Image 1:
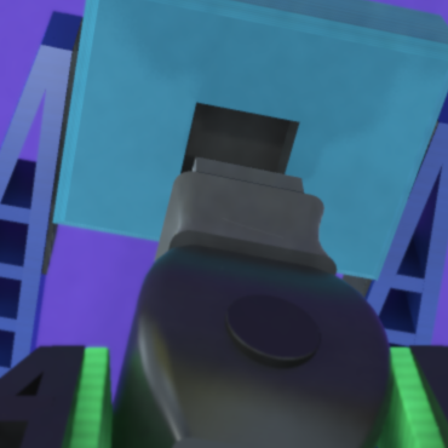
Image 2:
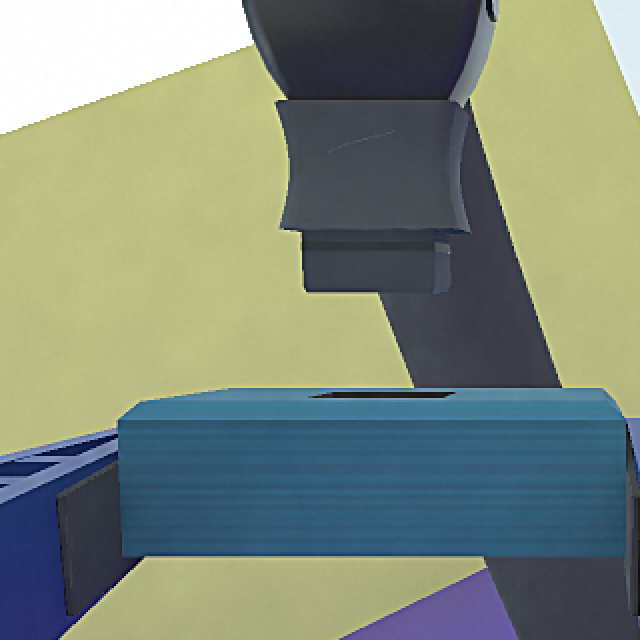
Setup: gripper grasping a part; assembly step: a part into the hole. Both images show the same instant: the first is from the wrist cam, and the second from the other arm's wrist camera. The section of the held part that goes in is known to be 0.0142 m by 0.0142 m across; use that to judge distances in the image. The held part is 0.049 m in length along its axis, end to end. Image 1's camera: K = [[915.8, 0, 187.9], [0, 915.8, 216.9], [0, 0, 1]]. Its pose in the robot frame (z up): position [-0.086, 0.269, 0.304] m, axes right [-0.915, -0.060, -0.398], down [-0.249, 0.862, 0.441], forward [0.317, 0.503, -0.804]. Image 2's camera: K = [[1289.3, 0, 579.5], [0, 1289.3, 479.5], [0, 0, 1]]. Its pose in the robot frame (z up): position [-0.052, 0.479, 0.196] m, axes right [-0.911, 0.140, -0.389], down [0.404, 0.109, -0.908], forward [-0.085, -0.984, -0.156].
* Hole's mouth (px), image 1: (236, 158)
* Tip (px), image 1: (235, 209)
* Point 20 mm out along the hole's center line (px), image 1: (242, 230)
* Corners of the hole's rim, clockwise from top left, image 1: (196, 102), (299, 122), (273, 211), (175, 194)
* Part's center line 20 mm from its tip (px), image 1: (240, 301)
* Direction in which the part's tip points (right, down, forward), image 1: [0.01, -0.54, 0.84]
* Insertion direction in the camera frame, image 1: [0.01, -0.50, 0.86]
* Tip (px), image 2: (380, 292)
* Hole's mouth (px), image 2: (385, 394)
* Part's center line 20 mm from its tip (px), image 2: (376, 109)
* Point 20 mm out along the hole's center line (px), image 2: (382, 218)
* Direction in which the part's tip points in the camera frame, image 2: [0.00, 0.99, 0.16]
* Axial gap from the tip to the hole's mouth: 11.6 mm
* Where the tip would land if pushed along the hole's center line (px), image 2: (382, 395)
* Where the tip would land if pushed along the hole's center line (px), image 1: (232, 170)
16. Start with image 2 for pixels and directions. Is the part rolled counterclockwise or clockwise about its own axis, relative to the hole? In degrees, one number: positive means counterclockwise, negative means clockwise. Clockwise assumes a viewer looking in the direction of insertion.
-1
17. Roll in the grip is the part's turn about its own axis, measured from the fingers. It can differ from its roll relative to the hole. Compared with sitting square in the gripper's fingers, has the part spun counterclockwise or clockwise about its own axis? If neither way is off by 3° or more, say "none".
Clockwise
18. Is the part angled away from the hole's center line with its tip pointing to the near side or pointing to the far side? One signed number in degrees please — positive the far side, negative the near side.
+3
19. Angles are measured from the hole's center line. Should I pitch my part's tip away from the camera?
No.
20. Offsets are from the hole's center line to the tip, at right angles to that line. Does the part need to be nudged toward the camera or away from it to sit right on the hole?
Away from it
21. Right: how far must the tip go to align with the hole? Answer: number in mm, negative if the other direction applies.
+0.4
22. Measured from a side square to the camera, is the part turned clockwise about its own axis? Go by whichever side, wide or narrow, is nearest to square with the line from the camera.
Yes
